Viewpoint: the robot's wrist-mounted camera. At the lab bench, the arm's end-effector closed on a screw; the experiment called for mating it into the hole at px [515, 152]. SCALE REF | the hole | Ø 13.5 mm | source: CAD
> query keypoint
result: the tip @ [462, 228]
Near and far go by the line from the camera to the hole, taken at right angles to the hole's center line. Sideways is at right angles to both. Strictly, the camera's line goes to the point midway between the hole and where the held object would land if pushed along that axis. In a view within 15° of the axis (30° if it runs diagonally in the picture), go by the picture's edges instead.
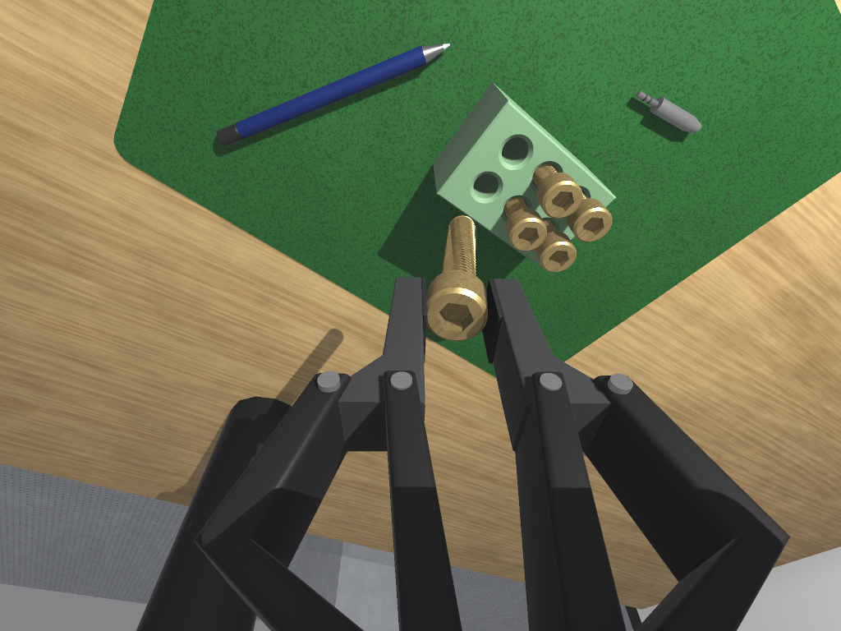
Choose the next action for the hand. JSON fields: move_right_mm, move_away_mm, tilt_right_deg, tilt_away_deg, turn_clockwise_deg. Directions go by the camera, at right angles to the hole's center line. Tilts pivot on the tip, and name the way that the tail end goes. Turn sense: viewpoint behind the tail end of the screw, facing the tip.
{"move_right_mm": 34.9, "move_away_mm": -1.7, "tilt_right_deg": 4, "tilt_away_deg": 9, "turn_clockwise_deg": 0}
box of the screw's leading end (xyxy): [449, 215, 475, 240]
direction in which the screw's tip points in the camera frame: [0.12, -0.55, 0.83]
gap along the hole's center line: 47.2 mm
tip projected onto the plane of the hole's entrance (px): [453, 186]
